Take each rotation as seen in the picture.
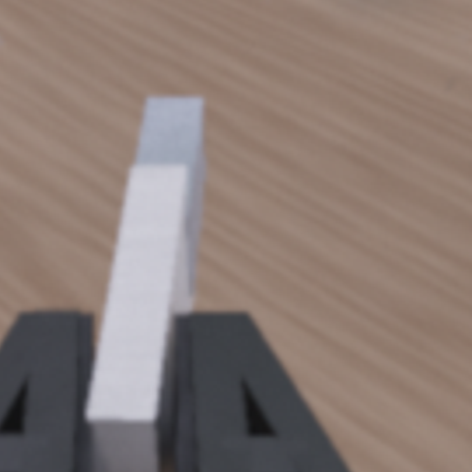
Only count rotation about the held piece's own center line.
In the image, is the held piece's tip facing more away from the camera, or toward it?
away
